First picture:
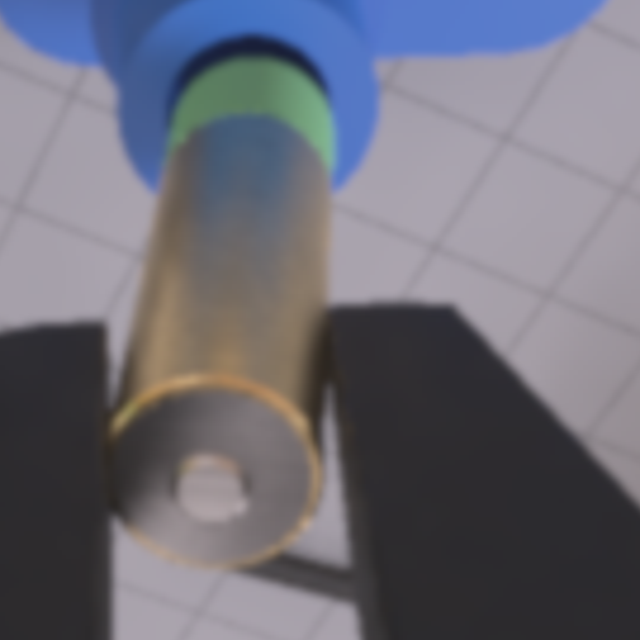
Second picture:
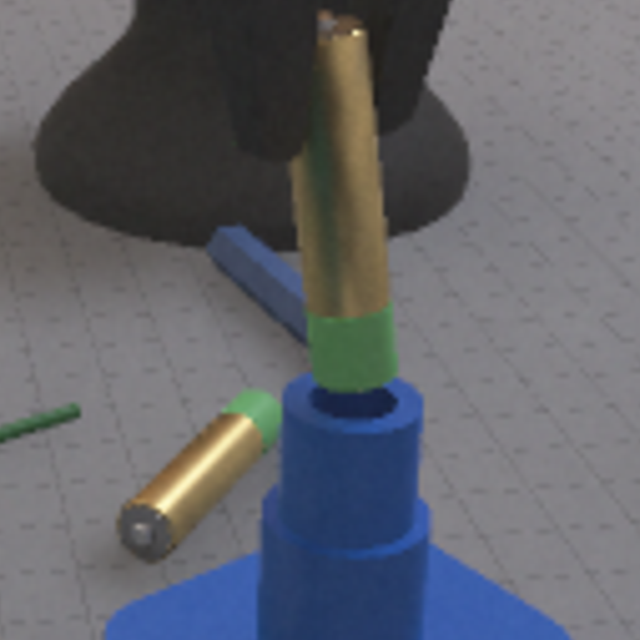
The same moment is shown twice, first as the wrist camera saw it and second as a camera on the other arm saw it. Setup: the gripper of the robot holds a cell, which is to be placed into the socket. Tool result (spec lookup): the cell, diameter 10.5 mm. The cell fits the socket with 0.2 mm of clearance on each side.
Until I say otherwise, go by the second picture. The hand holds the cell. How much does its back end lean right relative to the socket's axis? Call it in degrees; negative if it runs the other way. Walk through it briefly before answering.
Tip at (355, 375)
30 mm back along its center line: (332, 143)
If it were straight, that would be at (369, 144)
The difference has a component of 37.2 px left
At about 8.59 px/mm, that's 37.2 / 8.59 = 4.3 mm
Its back end leans asin(4.3 / 30) = 8° that way, so its tip points right
Final answer: -8
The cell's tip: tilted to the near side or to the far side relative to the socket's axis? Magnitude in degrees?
near side, 1°
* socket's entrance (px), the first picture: (247, 111)
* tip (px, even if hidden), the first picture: (252, 135)
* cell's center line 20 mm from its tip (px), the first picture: (237, 264)
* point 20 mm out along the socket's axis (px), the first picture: (264, 268)
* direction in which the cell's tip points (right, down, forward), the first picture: [0.12, -0.55, 0.83]
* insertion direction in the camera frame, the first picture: [0.02, -0.63, 0.77]
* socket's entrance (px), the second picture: (353, 399)
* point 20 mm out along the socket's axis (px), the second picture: (361, 248)
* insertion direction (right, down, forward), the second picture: [-0.02, 0.94, 0.34]
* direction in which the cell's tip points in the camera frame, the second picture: [0.12, 0.94, 0.31]
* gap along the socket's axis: 3.2 mm
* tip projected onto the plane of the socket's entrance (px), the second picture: (354, 399)
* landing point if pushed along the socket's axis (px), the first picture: (250, 112)
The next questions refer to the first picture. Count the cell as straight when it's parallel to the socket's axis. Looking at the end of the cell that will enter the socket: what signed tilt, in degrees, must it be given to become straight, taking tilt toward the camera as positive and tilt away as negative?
7°
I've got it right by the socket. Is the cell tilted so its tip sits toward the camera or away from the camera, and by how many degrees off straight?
Tip away from the camera, 7°
